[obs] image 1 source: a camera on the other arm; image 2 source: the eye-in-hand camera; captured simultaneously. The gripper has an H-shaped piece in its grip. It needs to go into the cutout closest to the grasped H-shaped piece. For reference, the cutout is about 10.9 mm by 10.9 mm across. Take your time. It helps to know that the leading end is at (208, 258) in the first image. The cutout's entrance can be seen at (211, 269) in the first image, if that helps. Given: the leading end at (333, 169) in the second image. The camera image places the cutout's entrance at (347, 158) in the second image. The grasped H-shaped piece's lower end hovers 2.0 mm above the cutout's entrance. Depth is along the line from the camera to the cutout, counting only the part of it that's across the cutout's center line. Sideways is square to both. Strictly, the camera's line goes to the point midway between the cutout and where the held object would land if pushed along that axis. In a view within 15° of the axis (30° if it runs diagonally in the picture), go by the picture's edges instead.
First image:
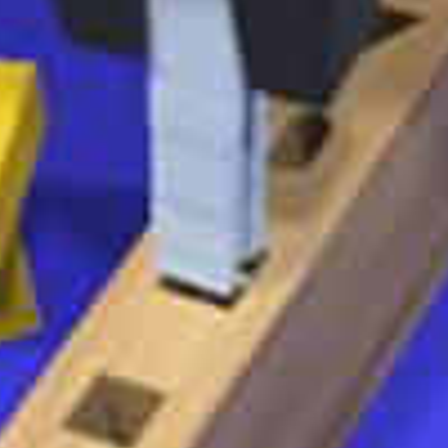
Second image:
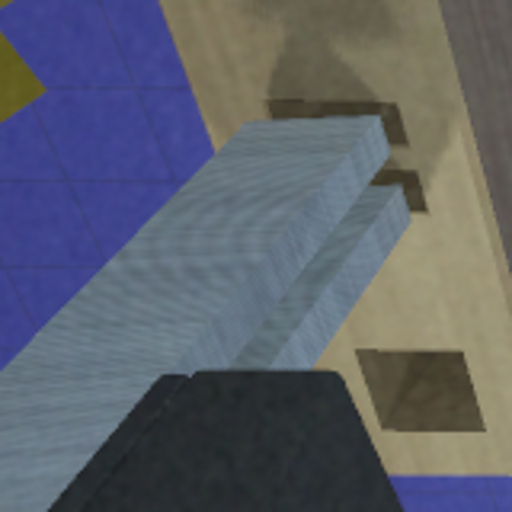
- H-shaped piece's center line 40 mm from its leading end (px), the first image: (209, 27)
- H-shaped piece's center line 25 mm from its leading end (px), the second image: (195, 338)
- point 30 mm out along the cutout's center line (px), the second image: (134, 373)
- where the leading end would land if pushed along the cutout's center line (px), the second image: (344, 158)
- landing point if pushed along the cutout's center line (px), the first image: (210, 269)
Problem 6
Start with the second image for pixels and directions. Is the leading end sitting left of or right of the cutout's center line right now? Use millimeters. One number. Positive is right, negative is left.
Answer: -0.1
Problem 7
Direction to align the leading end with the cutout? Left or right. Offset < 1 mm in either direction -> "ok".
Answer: ok
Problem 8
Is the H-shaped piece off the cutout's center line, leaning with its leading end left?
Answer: yes
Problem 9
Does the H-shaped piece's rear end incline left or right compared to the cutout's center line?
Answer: right
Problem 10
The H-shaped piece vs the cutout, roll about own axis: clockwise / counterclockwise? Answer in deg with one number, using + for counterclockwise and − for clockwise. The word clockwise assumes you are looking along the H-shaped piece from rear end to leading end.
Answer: 1
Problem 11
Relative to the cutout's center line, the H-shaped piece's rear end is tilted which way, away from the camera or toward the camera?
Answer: toward
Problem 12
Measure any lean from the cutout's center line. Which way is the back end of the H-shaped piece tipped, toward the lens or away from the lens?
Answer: Toward the lens
